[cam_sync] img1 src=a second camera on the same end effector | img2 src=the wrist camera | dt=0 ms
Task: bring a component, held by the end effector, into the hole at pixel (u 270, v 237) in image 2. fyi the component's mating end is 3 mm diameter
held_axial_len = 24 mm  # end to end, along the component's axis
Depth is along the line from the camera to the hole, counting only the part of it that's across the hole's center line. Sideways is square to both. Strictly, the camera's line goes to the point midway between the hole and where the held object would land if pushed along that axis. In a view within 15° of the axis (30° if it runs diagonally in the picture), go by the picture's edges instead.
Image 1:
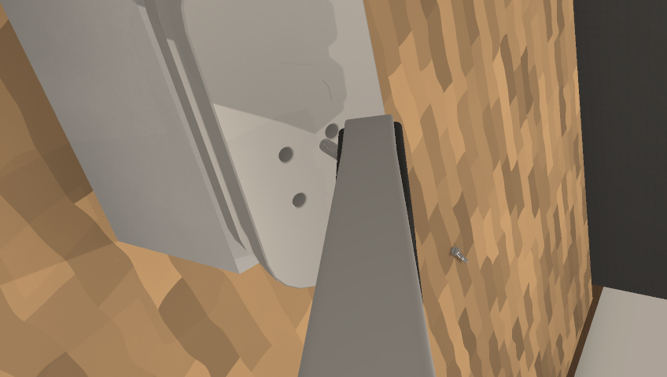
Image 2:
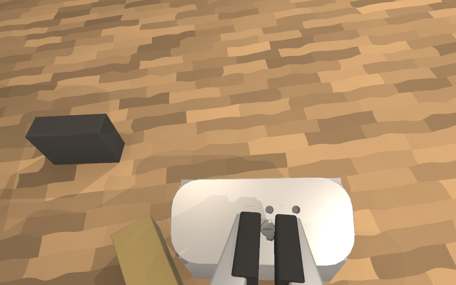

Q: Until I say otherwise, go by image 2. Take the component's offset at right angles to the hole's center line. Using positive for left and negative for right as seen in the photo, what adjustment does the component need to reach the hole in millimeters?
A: -2 mm

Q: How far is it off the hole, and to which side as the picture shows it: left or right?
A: 2 mm to the left

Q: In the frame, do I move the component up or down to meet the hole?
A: down

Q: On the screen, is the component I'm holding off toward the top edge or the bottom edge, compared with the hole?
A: top
